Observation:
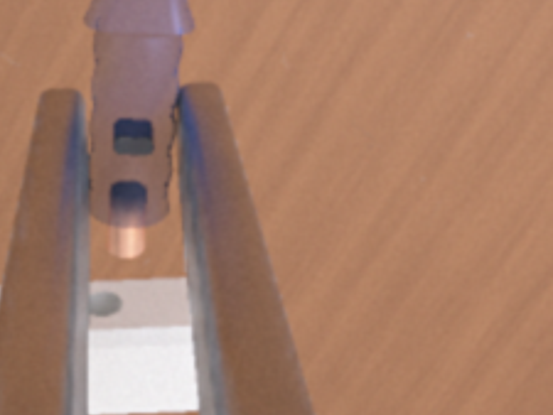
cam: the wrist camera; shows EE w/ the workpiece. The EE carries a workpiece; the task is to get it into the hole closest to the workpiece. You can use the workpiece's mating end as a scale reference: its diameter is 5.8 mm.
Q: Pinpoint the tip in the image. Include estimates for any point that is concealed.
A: (125, 248)
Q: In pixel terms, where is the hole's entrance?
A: (103, 303)
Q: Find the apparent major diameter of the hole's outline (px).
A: 39 px
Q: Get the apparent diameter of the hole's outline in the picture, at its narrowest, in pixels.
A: 25 px
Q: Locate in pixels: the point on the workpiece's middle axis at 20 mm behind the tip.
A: (132, 134)
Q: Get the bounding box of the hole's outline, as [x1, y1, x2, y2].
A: [83, 291, 122, 316]
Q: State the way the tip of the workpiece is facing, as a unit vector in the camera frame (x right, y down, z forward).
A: [-0.06, 0.89, 0.45]
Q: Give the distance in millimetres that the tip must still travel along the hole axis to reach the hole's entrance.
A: 11.1 mm
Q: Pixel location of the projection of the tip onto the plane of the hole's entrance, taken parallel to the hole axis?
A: (127, 303)
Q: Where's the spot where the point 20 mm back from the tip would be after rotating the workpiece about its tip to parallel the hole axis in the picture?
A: (119, 138)
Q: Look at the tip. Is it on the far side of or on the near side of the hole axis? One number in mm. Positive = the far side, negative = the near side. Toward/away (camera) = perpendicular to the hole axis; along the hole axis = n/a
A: -0.3
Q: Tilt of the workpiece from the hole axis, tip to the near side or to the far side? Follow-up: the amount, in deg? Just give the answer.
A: near side, 3 deg
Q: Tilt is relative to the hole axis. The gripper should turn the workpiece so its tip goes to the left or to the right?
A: So the tip goes to the right.
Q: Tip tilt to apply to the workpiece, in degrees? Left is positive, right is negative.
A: -5°
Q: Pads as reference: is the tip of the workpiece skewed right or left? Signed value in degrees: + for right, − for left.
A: -5
